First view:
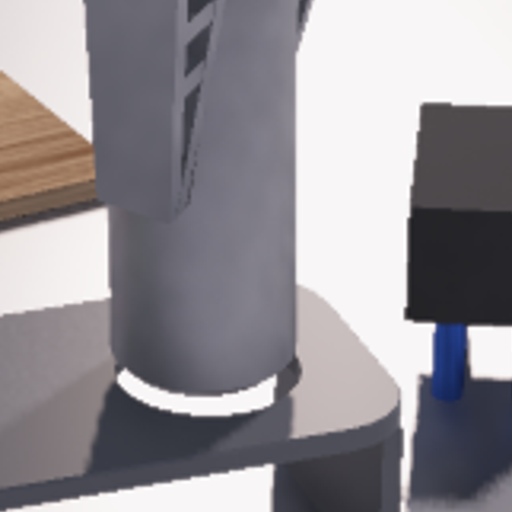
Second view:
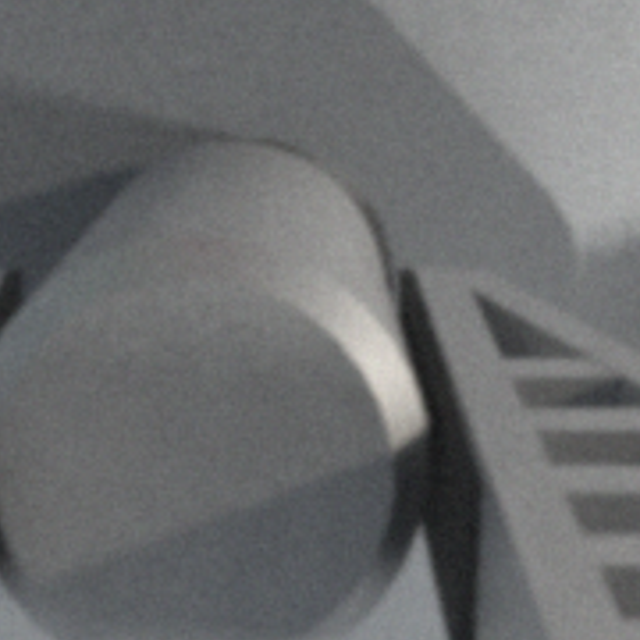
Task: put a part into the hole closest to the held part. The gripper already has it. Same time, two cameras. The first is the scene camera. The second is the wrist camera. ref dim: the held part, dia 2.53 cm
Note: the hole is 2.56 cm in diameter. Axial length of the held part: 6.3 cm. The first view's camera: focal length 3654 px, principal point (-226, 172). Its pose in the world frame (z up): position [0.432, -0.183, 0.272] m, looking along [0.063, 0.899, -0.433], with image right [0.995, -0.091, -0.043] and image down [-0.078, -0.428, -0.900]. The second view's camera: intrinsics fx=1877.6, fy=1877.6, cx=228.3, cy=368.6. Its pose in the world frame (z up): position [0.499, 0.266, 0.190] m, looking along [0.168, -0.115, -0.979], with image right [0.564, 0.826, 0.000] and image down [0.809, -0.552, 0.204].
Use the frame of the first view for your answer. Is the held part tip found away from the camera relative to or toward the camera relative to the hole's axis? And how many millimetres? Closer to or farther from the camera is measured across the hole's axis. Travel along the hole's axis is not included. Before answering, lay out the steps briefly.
Tip at (203, 356), hole at (208, 368)
Gap along the axis ≈ 2.4 mm
Pushed straight in, it lands at (203, 372)
Its miss has a component of 3.8 px toward the camera
Scale that way ≈ 3.54 px/mm
Offset = 3.8 / 3.54 = 1.1 mm
Answer: Toward, 1.1 mm
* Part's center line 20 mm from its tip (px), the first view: (201, 227)
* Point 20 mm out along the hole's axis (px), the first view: (209, 237)
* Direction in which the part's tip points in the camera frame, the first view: [0.06, 0.89, 0.46]
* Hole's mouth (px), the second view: (248, 285)
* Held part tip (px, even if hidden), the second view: (233, 287)
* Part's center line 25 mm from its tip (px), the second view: (221, 342)
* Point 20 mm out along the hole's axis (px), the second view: (250, 327)
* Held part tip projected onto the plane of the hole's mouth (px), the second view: (233, 283)
